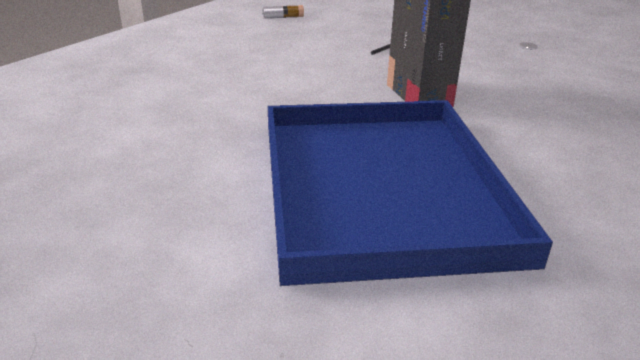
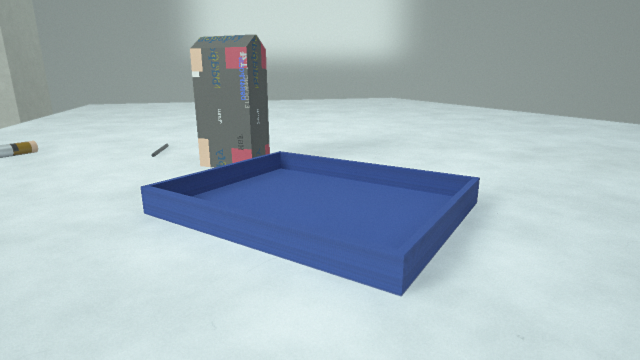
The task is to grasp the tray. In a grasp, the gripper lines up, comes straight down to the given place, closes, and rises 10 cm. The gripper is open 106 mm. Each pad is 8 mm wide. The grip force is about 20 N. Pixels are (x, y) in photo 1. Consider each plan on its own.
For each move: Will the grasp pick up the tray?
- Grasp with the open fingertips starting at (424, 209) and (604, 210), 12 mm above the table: Yes.
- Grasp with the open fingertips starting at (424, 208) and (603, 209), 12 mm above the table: Yes.
